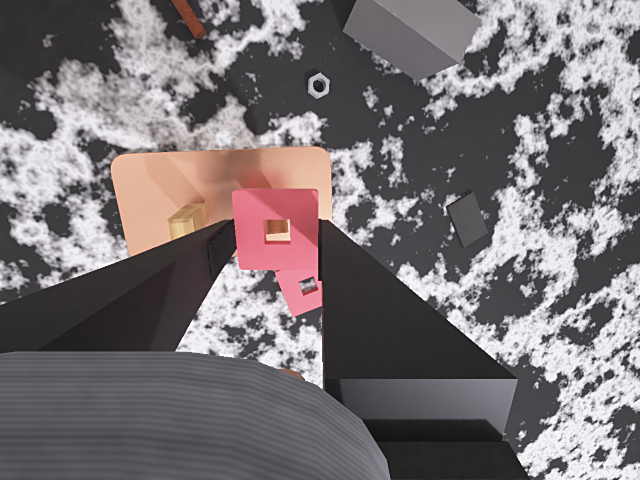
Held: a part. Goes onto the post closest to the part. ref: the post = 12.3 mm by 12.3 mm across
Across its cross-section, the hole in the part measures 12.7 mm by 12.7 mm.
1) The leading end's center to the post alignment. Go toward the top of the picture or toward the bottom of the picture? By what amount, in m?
0.000 m

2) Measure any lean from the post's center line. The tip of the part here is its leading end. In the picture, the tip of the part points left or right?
right

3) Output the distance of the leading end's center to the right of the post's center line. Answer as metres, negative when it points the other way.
0.000

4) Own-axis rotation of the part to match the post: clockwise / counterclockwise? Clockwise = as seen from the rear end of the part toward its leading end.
Counterclockwise
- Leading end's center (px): [278, 228]
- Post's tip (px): [276, 223]
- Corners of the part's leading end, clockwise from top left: [234, 188], [318, 188], [318, 265], [241, 265]
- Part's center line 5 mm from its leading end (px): [277, 231]
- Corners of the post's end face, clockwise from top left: [267, 216], [284, 214], [285, 230], [269, 231]
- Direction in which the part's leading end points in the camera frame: [0.00, -0.33, 0.94]
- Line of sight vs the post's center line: 13°
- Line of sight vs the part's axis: 19°

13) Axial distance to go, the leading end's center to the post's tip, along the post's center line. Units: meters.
Hard to tell when looking along the axis: roughly 0.006 to 0.024 m. A look from the side would help.
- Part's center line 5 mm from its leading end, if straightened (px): [279, 230]
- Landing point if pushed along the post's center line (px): [276, 223]
